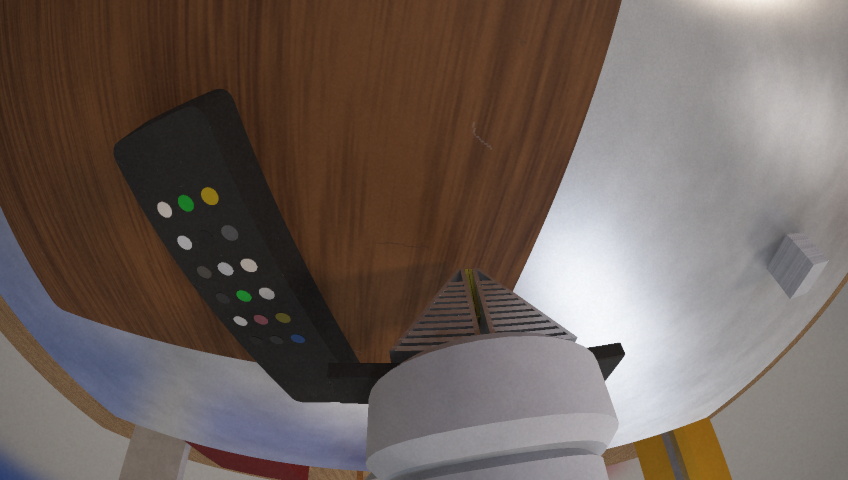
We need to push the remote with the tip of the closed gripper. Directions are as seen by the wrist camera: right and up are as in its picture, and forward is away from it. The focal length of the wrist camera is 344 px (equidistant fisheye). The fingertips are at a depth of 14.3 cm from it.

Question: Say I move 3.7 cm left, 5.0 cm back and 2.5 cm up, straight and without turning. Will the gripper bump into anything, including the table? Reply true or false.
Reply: false

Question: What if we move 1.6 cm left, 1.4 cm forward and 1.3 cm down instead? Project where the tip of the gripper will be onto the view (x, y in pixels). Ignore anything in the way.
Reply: [427, 305]

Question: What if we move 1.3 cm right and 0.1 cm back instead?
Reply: [497, 281]

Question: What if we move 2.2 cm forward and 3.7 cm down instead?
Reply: [460, 349]

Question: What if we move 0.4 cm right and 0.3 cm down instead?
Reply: [476, 289]

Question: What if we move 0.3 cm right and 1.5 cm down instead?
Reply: [473, 315]
